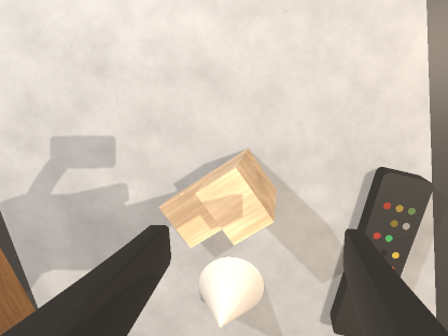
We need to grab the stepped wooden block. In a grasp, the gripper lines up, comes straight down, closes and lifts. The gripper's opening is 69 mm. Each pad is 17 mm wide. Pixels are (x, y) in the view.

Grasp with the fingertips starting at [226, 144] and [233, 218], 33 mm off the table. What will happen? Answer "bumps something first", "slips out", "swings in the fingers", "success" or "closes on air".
bumps something first
